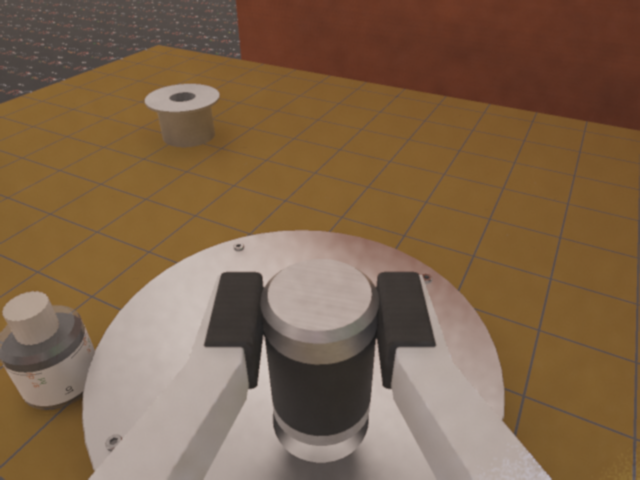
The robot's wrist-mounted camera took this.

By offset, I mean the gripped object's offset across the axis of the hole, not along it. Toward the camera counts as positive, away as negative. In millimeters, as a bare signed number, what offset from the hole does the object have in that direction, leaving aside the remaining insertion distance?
5.1

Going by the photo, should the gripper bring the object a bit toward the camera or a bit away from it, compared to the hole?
A bit away from the camera, 5.1 mm.
